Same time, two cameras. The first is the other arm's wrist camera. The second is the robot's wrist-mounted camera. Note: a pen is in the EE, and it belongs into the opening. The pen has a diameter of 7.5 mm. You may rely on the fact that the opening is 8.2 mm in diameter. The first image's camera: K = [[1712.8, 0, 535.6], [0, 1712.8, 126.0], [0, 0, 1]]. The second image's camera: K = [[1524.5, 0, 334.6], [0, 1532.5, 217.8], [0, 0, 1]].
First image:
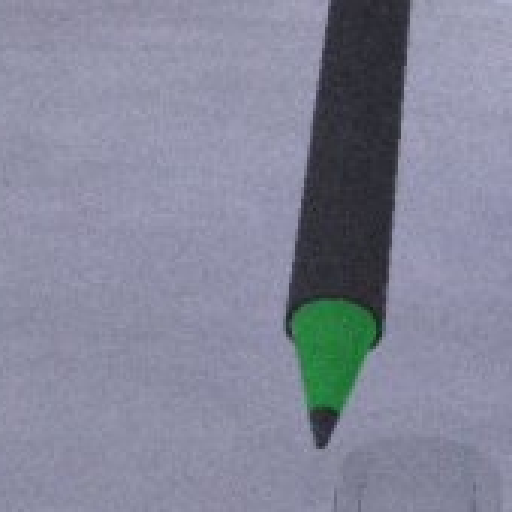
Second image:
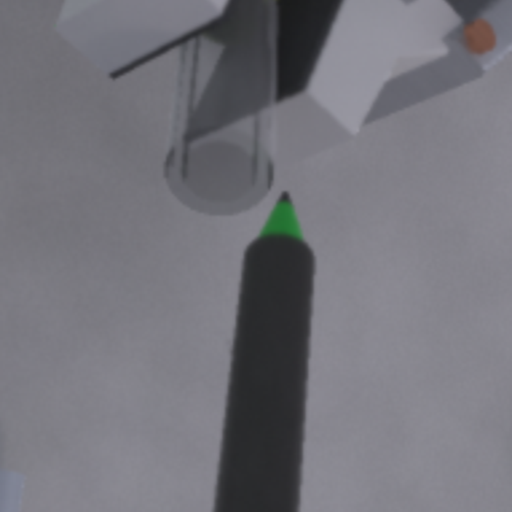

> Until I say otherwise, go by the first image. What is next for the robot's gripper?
Tilt the pen's tail end 4° nearer to the camera, pivoting on its leading end. Shift the pen 7.1 mm to the right and 2.9 mm further from the camera. Then guide it straight in.
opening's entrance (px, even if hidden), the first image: x=418, y=481
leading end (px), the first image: x=320, y=445
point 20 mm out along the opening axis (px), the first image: x=430, y=265
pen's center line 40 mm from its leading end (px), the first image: x=361, y=79
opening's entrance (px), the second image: x=219, y=172
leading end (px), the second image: x=285, y=193
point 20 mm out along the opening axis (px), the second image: x=210, y=289
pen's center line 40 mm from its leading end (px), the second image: x=259, y=474
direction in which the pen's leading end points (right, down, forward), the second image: [0.03, -0.64, 0.77]
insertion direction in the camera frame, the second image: [-0.02, -0.60, 0.80]
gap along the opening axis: 0.6 mm
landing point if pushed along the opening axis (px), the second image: x=285, y=190
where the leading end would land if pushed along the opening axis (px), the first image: x=320, y=453
